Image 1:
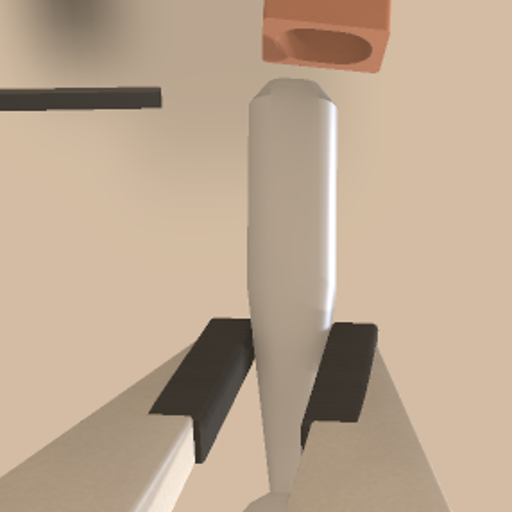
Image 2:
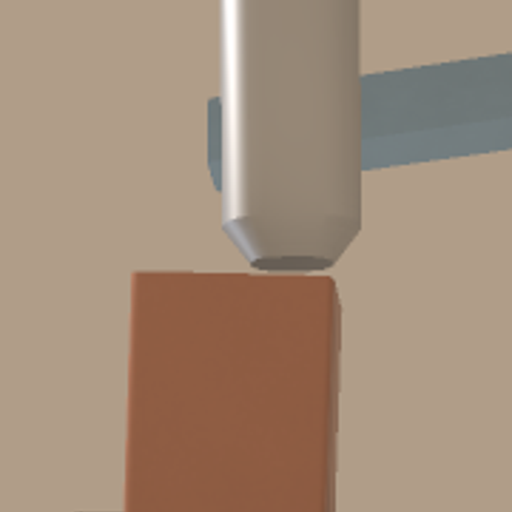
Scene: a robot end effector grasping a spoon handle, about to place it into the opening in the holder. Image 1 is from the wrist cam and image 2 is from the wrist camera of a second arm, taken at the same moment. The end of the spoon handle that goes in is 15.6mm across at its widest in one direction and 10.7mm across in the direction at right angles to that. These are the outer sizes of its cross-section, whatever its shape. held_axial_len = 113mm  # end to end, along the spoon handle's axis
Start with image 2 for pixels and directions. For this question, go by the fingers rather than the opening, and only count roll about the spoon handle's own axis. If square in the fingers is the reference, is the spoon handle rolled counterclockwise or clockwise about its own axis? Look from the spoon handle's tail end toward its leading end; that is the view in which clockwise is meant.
Clockwise

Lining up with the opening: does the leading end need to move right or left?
Left

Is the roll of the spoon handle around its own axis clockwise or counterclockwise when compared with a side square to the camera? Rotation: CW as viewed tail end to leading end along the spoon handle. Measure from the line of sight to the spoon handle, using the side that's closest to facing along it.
Clockwise

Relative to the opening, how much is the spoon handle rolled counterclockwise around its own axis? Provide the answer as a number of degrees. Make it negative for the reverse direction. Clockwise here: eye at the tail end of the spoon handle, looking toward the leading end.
0

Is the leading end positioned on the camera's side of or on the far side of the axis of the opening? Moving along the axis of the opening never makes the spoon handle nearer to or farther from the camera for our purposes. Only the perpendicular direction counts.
Far side

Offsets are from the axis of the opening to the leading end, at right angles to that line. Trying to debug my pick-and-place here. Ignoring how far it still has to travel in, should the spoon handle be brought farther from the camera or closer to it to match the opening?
Closer

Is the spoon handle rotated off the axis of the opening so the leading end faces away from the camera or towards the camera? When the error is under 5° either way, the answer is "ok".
ok
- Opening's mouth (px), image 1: (324, 47)
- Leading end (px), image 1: (293, 86)
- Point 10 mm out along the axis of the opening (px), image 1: (321, 103)
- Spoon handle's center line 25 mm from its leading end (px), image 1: (292, 224)
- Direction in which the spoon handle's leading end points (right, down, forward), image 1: [0.00, -1.00, 0.08]
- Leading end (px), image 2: (292, 264)
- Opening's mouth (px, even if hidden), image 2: (240, 292)
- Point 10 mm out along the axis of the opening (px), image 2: (244, 199)
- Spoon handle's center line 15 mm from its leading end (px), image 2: (291, 129)
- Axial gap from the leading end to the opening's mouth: 4.7 mm
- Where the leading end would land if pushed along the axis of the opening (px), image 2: (290, 306)
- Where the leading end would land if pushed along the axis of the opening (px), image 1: (294, 60)
